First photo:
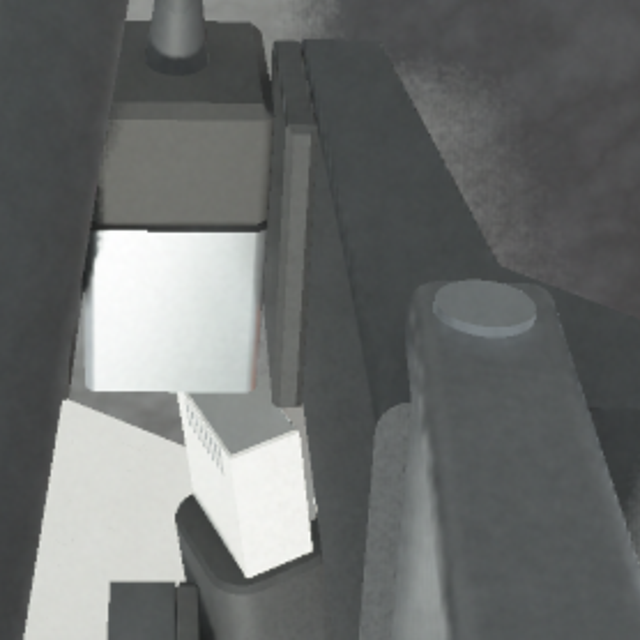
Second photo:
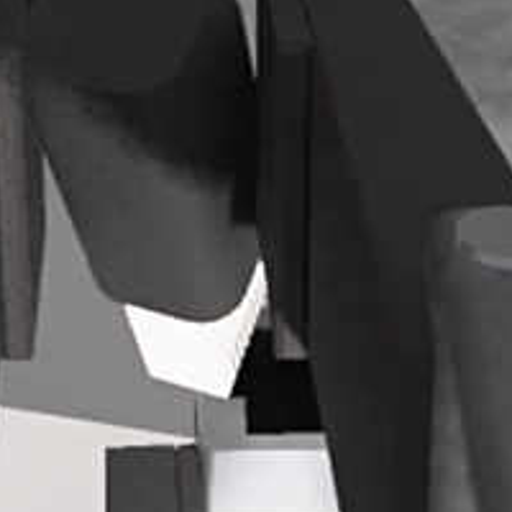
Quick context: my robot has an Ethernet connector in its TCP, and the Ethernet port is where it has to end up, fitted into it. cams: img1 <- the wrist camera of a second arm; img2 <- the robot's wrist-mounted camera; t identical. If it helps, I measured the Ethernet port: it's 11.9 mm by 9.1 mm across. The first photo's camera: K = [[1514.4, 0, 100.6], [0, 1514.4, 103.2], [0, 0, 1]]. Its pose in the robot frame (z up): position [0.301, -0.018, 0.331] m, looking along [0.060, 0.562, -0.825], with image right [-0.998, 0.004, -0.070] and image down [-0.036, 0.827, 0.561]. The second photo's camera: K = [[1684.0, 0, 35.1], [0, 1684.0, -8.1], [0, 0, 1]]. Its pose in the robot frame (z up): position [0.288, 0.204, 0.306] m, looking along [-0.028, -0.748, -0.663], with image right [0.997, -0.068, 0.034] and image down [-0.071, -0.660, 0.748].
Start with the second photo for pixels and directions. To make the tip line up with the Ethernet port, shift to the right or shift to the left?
Right
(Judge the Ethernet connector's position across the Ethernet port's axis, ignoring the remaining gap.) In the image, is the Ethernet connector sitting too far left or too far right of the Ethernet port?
Left
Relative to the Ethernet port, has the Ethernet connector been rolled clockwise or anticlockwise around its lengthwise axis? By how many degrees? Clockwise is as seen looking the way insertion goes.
Clockwise, 22°
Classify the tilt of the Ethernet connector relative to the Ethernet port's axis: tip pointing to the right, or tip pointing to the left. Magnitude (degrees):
Right, 8°
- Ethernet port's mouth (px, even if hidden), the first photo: (168, 334)
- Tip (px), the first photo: (235, 404)
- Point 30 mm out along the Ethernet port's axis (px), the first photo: (161, 578)
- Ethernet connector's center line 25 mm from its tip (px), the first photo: (261, 597)
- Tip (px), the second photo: (212, 325)
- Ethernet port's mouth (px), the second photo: (282, 369)
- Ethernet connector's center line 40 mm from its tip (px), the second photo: (131, 48)
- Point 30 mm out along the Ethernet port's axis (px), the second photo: (302, 189)
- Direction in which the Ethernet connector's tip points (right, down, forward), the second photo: [0.21, 0.60, 0.77]
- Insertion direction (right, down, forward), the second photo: [0.07, 0.61, 0.79]
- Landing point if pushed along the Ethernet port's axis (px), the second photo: (211, 367)
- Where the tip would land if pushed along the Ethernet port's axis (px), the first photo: (239, 332)
